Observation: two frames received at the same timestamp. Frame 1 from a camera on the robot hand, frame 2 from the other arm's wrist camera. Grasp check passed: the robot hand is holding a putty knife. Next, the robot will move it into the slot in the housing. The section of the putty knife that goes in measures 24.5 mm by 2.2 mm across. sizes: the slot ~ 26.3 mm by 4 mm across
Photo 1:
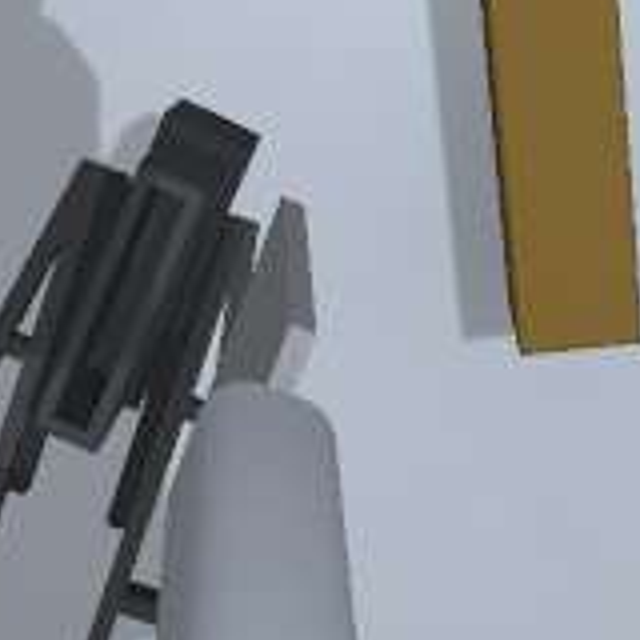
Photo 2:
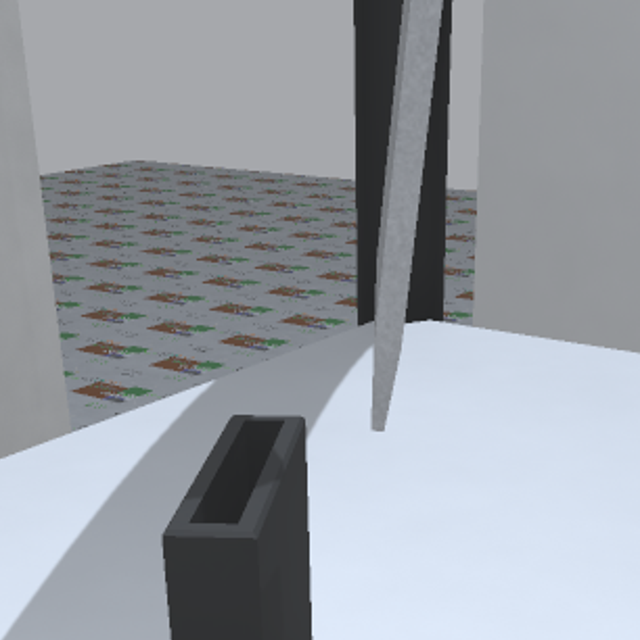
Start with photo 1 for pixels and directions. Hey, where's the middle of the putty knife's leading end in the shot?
[249, 297]

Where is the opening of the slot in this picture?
[117, 310]

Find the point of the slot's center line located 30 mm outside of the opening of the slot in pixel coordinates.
[78, 365]

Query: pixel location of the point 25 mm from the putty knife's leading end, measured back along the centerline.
[250, 375]

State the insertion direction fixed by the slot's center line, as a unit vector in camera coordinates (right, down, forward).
[0.00, -0.35, 0.94]

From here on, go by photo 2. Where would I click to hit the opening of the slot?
[242, 466]

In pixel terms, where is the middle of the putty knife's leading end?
[378, 384]

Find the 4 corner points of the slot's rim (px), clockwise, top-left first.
[245, 419], [284, 420], [238, 524], [188, 522]

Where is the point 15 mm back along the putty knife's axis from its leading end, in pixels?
[396, 220]

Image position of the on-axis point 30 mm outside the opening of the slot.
[221, 103]

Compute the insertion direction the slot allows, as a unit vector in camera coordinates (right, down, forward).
[0.01, 0.89, 0.45]

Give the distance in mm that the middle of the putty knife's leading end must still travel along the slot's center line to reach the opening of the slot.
5.3 mm

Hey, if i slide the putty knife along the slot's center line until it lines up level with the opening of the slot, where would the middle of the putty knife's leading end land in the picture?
[378, 439]

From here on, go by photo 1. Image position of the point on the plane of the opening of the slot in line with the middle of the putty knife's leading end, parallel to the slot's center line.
[252, 288]

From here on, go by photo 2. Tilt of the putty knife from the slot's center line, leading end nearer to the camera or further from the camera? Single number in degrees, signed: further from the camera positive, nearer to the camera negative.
6

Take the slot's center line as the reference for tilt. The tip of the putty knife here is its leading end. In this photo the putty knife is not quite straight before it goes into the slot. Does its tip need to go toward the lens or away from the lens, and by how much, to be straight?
Toward the lens, 6°

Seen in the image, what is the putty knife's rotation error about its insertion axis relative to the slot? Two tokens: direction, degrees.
anticlockwise 4

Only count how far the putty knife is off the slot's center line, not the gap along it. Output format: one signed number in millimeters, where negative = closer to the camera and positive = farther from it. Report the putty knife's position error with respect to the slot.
6.4

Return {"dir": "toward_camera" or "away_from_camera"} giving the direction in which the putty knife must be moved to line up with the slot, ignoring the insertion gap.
{"dir": "toward_camera"}
